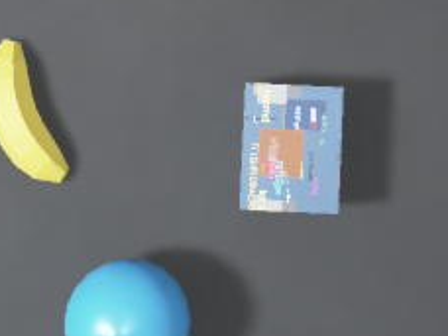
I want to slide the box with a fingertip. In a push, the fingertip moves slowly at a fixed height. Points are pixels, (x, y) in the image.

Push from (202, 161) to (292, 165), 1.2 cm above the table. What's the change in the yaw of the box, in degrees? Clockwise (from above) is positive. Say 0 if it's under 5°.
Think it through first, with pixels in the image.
In the image, it goes mostly right.
The center of mass is at (290, 145).
The push's line passes below the center of mass.
Pushing right, below the center of mass, turns it counterclockwise.
Answer: -25
